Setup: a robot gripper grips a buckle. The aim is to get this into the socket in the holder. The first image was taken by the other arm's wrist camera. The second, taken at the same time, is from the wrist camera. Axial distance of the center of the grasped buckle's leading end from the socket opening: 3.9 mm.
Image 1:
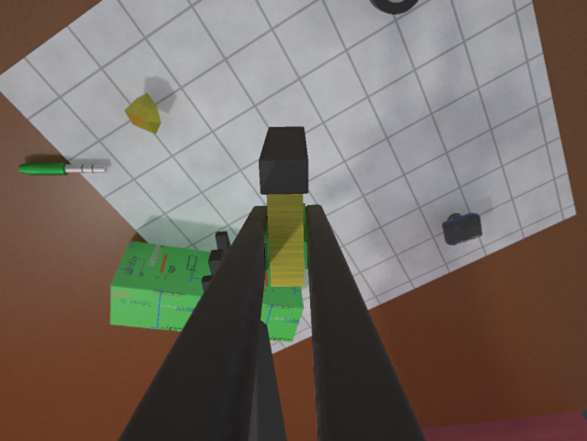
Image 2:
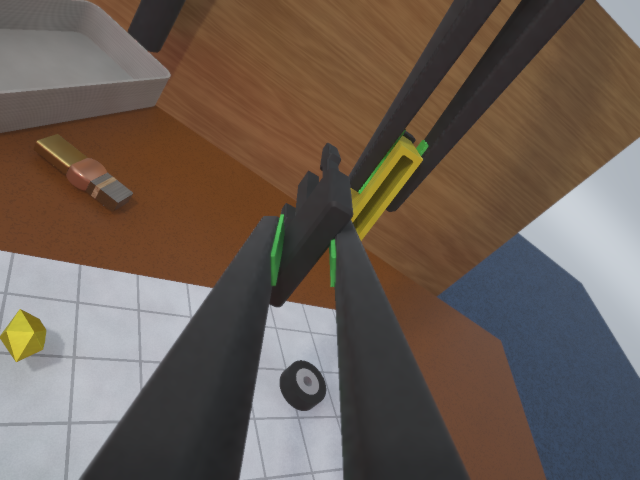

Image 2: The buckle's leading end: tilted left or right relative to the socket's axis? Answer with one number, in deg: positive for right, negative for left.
-1

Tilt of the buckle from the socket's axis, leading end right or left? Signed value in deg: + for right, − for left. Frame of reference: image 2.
-1

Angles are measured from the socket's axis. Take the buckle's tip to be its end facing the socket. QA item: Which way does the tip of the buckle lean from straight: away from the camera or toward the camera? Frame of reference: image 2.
The tip leans 8° toward the camera.

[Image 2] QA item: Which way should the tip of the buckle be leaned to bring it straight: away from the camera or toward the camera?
The tip should be leaned 8° away from the camera.

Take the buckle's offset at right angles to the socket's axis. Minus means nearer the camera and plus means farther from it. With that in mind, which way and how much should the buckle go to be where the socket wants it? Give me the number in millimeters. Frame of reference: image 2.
+9.5 mm

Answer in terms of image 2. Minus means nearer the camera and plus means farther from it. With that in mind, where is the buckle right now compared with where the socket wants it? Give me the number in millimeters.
-9.5 mm

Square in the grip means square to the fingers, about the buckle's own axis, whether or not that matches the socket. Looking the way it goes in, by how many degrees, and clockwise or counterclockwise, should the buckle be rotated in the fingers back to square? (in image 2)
It should be rotated 32° counterclockwise back to square.

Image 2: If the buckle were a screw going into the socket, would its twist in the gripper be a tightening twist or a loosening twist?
It would be a tightening twist of 32 degrees.
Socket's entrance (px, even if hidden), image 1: (288, 253)
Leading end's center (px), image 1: (215, 254)
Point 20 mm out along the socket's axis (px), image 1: (290, 303)
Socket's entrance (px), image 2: (379, 197)
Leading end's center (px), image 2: (308, 180)
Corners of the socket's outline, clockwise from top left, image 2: (403, 154), (414, 161), (357, 236), (347, 229)
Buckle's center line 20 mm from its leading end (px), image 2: (306, 207)
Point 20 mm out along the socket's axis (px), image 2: (384, 217)
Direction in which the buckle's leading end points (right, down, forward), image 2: [0.01, -0.55, 0.83]
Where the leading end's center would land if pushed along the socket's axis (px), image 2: (309, 177)
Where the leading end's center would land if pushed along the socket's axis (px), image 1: (214, 244)

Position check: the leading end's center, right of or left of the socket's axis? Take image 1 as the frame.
Left

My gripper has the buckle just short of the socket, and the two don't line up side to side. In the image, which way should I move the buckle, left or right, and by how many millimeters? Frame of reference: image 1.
Right, 25.3 mm

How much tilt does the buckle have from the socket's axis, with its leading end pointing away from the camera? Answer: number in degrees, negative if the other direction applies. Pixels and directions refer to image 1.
-5

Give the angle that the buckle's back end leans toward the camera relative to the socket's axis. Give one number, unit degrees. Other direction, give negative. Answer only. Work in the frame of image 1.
-5
